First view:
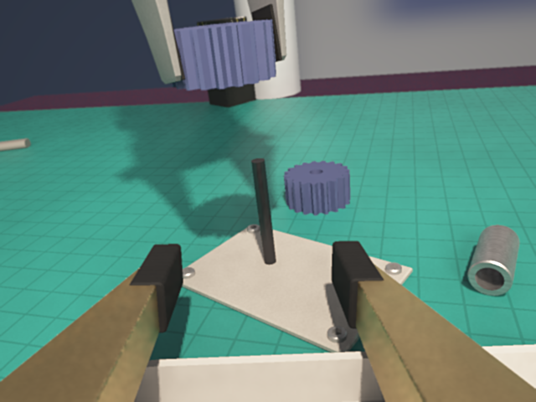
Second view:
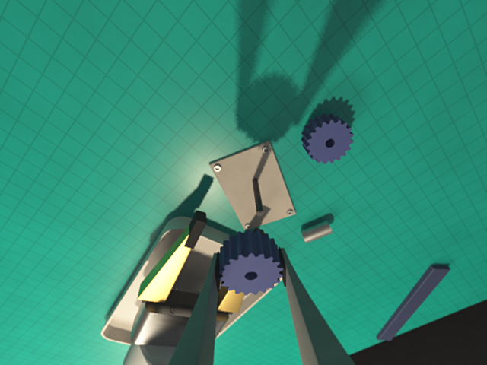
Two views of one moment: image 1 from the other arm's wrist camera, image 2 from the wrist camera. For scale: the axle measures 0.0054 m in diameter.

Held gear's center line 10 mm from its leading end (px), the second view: [250, 264]
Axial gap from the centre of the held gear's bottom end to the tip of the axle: 33.0 mm
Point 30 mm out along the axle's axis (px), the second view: [265, 243]
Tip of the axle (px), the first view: [258, 160]
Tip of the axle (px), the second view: [260, 213]
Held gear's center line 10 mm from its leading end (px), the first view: [221, 49]
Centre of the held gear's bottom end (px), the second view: [248, 251]
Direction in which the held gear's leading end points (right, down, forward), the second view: [-0.05, -0.53, 0.85]
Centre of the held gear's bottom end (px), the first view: [225, 80]
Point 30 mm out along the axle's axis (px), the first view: [248, 82]
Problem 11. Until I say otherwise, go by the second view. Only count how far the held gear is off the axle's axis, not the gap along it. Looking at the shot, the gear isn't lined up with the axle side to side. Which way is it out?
Left
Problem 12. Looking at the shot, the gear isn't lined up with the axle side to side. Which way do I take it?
Right
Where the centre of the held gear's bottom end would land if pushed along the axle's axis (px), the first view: [237, 169]
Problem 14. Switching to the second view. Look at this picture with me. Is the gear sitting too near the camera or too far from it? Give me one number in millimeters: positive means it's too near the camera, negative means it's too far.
-1.7 mm
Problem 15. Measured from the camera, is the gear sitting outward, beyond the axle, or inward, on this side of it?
Outward
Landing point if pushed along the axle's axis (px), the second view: [246, 216]
